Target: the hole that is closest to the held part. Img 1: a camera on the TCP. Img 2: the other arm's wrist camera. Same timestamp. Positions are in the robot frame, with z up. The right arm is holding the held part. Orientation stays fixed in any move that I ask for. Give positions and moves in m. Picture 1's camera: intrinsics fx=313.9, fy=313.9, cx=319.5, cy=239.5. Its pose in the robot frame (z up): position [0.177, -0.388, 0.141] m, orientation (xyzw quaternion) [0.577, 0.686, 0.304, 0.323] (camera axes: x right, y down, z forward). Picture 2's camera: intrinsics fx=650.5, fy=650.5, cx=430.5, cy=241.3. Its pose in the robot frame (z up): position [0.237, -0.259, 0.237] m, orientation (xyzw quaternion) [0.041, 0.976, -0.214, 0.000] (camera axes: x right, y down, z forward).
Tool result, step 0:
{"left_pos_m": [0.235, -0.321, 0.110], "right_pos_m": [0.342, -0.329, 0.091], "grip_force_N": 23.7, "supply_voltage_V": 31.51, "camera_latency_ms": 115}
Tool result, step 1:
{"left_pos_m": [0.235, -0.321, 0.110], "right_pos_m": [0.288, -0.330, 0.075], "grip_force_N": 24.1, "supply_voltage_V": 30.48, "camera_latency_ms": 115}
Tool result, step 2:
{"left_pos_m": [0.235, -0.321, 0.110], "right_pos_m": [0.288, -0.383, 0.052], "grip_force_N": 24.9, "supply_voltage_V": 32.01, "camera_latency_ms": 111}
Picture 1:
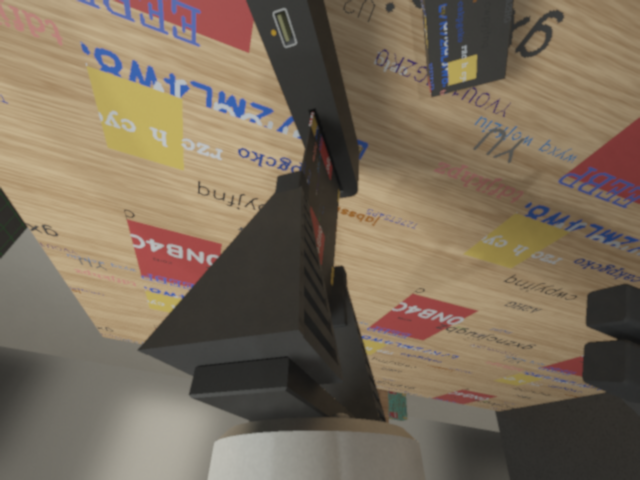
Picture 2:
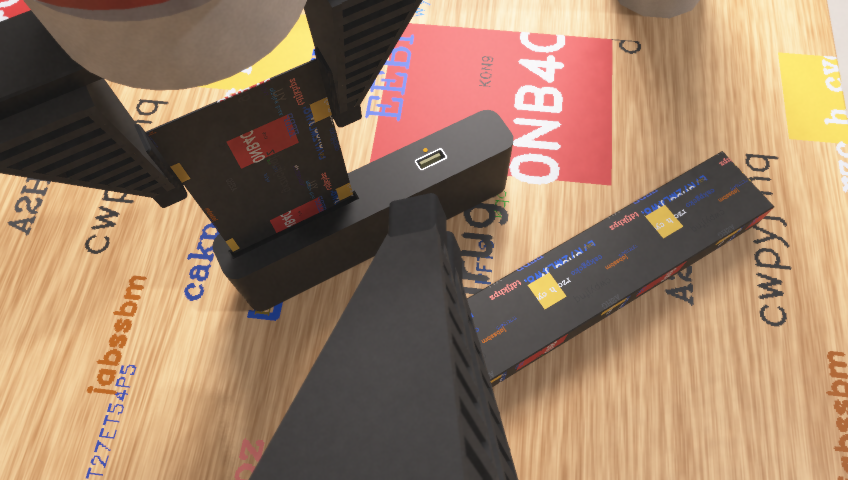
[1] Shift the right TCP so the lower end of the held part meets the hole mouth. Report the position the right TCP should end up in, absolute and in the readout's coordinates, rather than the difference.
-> [0.288, -0.383, 0.052]
